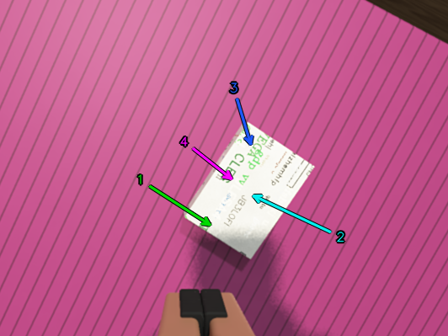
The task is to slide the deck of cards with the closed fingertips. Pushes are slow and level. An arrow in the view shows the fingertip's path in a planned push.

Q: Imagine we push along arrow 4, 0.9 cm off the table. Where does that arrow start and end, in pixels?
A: From (193, 148) to (230, 178)

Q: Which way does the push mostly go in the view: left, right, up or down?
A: right

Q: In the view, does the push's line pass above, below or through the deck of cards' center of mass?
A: Through it

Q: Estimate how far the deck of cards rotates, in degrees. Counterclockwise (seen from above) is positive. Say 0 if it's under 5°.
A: 0
